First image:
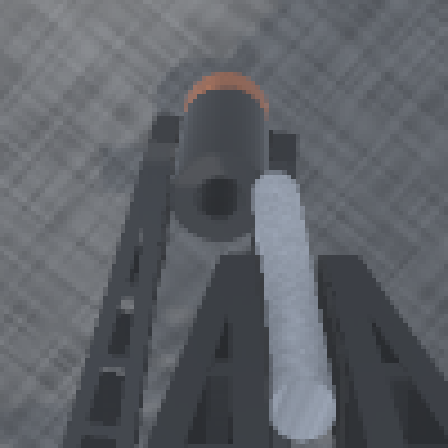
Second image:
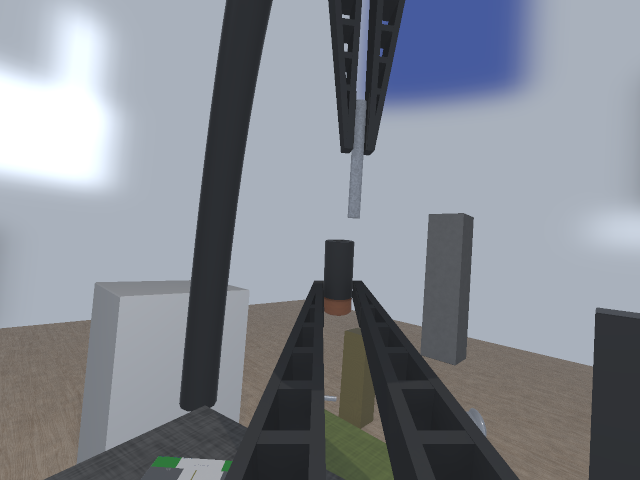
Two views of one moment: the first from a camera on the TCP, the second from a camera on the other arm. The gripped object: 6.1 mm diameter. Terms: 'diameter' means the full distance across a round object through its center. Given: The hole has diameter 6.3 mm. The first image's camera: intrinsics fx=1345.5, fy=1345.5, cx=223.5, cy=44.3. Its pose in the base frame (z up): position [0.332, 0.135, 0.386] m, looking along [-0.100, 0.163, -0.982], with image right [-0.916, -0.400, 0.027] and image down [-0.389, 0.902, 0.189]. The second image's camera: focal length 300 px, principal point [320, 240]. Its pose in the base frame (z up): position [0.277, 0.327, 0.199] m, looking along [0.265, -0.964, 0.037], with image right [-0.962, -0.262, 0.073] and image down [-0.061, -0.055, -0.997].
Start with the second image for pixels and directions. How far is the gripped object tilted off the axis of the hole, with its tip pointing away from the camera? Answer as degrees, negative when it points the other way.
-5

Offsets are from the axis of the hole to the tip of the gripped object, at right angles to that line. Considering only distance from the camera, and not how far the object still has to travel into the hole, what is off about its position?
It is too far from the camera

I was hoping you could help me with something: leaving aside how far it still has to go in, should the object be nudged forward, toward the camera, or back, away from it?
forward

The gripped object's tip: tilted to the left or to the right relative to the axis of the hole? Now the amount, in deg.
1° left

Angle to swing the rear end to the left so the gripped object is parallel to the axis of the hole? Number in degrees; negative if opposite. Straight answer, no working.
1

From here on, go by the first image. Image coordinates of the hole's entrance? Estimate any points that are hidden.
[219, 198]

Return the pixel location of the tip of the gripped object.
[275, 193]

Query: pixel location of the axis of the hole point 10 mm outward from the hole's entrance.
[217, 230]

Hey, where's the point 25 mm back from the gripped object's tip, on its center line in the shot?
[285, 268]

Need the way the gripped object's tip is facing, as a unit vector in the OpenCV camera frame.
[0.00, -0.23, 0.97]

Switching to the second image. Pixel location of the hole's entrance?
[339, 240]

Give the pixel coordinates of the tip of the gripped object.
[353, 217]

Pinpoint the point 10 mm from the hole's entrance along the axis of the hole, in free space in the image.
[340, 219]

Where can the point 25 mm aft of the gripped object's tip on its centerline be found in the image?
[356, 167]

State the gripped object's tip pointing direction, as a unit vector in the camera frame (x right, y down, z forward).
[-0.06, 1.00, 0.01]

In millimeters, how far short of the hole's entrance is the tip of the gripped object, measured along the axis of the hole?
11 mm

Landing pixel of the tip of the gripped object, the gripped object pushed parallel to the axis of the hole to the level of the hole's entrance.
[352, 239]

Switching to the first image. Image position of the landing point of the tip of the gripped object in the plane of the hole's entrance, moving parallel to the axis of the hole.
[275, 160]

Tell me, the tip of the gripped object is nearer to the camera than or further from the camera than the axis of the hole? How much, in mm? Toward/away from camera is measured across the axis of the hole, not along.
6 mm nearer

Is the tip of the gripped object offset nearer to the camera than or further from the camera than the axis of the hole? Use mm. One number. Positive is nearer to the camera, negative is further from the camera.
6
